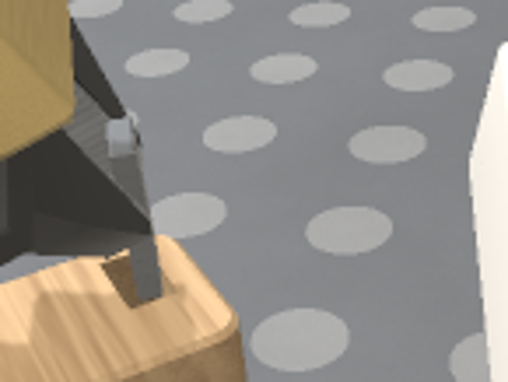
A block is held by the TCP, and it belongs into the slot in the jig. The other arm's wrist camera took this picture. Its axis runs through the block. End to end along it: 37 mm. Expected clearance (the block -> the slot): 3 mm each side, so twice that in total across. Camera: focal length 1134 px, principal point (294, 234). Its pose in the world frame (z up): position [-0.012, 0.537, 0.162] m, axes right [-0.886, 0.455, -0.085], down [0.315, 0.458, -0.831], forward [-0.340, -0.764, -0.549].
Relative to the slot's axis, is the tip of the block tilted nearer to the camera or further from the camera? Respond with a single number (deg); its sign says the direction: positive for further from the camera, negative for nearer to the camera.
3

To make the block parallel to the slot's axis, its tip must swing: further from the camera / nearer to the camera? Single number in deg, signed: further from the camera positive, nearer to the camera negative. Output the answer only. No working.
-3

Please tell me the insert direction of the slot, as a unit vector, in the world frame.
[0.00, 0.00, -1.00]

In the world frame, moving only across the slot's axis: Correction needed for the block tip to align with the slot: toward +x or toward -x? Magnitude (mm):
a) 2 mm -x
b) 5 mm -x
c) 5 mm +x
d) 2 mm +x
d

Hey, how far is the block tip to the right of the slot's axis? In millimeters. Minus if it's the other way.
2

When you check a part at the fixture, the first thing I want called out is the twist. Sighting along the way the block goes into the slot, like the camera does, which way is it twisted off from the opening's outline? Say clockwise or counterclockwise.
clockwise

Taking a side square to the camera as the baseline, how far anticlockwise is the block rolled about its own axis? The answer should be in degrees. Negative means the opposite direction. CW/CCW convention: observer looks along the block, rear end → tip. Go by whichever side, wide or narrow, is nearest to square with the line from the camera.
-3

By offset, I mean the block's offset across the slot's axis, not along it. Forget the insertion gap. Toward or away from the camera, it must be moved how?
Away from the camera

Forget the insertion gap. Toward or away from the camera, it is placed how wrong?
Too much toward the camera

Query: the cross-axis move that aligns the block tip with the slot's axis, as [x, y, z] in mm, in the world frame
[1.6, -3.1, 0.0]

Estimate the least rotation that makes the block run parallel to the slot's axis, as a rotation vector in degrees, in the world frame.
[2, -1, 0]
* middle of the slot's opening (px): (138, 277)
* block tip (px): (149, 280)
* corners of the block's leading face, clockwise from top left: (138, 264), (156, 261), (160, 297), (142, 300)
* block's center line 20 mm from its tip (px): (134, 205)
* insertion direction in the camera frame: [0.08, 0.83, 0.55]
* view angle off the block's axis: 53 degrees

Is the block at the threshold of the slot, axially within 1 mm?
yes
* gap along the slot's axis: 0 mm
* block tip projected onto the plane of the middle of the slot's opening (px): (149, 282)
